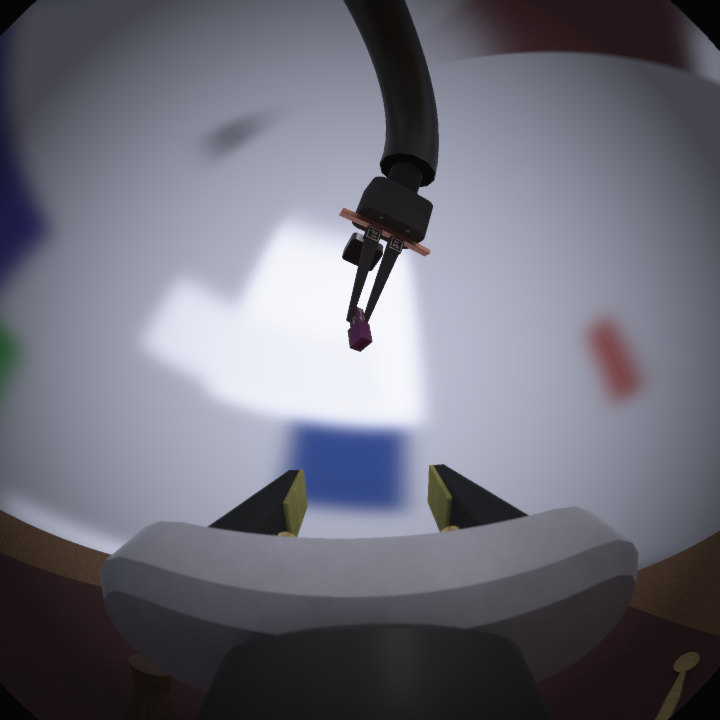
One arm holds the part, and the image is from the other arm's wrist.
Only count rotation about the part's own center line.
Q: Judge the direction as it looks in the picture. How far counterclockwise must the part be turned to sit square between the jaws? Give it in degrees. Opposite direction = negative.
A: 12
